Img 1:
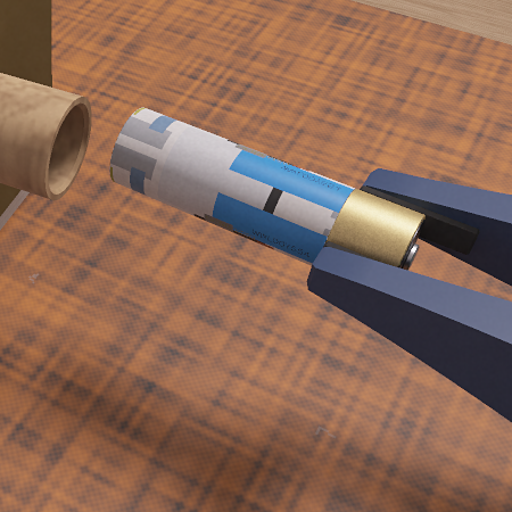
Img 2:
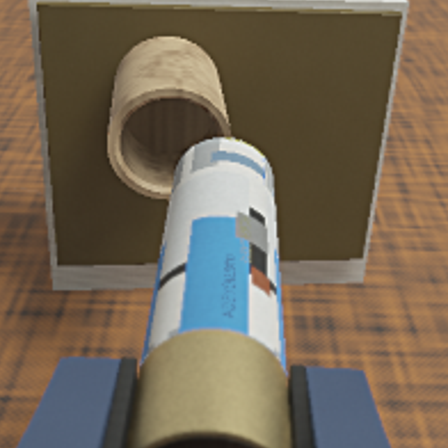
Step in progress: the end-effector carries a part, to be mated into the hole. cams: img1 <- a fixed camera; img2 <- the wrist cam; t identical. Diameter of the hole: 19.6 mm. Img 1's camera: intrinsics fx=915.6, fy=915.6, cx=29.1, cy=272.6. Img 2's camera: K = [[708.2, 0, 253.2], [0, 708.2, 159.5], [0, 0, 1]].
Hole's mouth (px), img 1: (69, 149)
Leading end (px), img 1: (128, 145)
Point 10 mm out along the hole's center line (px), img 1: (109, 161)
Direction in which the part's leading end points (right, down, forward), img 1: [-0.83, -0.41, 0.38]
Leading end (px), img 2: (223, 180)
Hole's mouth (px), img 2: (170, 146)
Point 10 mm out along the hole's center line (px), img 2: (171, 170)
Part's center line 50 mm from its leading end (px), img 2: (212, 383)
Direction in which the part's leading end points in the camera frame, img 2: [-0.01, -0.47, 0.88]
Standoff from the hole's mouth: 11 mm
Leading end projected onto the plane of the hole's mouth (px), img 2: (219, 155)
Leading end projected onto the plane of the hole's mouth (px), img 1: (87, 132)
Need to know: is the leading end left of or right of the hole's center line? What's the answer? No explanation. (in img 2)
Right
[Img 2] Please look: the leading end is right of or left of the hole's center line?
Right
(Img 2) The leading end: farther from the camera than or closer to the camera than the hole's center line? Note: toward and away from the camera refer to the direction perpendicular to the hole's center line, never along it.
Farther
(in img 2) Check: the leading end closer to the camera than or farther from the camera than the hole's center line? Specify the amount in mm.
Farther, 3 mm
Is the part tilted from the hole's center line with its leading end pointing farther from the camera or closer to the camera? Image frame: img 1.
Farther
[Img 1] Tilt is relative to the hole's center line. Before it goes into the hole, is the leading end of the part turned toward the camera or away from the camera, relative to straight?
away
